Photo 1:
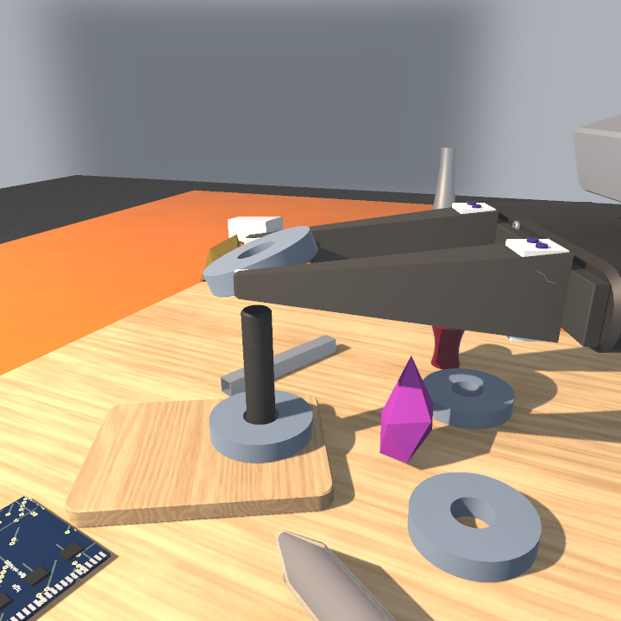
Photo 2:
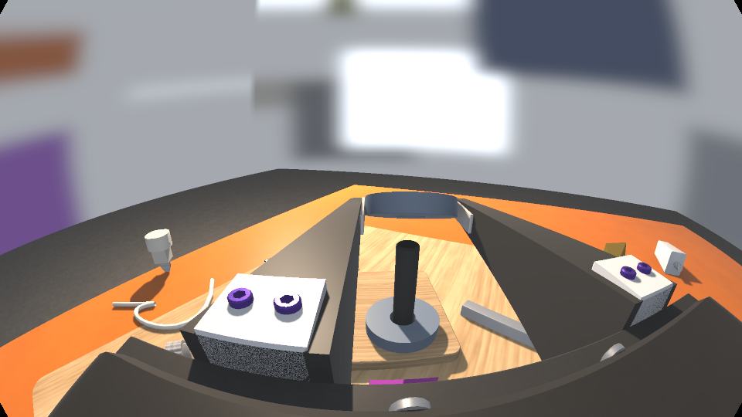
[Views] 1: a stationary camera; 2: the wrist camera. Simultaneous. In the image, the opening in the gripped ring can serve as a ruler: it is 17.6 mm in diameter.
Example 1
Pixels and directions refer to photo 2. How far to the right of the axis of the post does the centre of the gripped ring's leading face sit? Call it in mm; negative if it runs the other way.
1

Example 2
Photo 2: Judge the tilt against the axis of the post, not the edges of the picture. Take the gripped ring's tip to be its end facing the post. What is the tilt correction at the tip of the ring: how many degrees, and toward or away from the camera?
21.1° away from the camera

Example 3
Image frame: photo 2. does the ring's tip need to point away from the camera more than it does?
yes

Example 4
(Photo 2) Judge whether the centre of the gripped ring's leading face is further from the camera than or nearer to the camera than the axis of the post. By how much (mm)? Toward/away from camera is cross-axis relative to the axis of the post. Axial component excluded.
nearer, 5 mm

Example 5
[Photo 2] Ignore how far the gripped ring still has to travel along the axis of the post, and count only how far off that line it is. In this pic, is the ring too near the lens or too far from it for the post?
Too near
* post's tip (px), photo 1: (256, 309)
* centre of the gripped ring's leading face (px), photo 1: (265, 270)
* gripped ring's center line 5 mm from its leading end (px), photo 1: (260, 260)
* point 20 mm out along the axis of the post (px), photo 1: (254, 266)
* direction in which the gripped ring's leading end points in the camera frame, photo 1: [0.37, 0.87, 0.32]
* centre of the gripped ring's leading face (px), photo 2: (410, 216)
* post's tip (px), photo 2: (408, 244)
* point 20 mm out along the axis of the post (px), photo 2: (409, 210)
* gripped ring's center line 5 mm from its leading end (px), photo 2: (411, 207)
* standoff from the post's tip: 18 mm
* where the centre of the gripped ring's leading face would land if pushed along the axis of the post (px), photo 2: (409, 247)
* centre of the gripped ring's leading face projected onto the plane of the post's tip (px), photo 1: (266, 309)
